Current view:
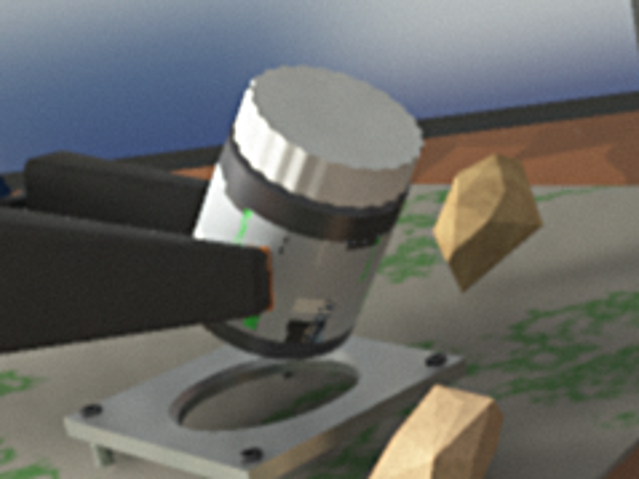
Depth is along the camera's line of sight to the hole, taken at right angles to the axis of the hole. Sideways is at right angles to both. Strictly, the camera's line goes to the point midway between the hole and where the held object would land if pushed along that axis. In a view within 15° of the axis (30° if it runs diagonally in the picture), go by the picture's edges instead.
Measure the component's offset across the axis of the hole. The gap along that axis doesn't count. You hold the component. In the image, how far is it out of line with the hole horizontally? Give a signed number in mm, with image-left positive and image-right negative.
-5.0 mm
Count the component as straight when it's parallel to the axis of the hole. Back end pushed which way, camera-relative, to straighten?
Away from the camera.
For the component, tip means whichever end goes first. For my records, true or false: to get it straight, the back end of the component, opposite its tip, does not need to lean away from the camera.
False
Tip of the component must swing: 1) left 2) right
2
